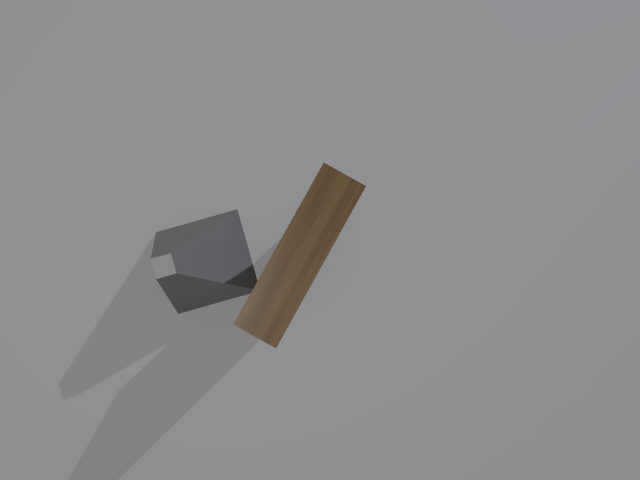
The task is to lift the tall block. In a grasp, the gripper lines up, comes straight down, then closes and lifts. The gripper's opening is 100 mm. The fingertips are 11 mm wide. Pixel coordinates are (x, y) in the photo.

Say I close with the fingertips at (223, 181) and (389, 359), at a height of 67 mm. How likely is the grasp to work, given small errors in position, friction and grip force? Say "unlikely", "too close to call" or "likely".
likely
